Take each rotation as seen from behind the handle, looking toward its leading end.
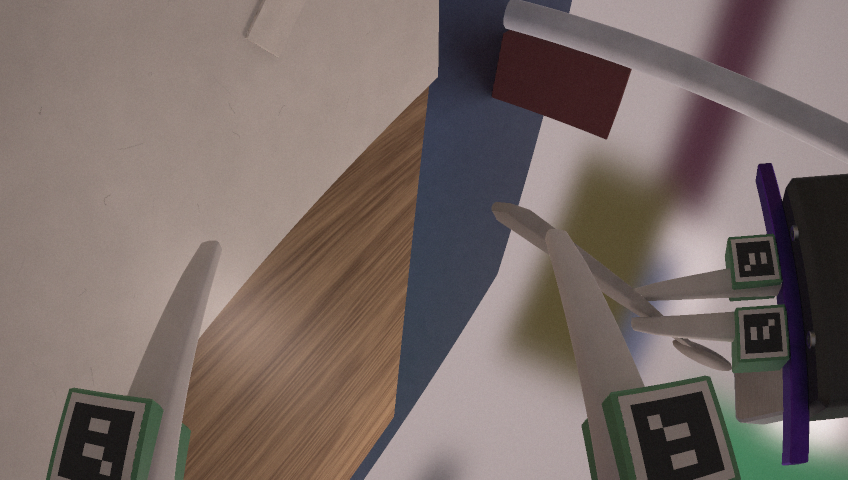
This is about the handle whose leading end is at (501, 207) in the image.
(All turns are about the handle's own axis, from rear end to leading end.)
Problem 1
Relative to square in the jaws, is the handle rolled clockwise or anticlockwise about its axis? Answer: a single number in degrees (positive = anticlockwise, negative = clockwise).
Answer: 25
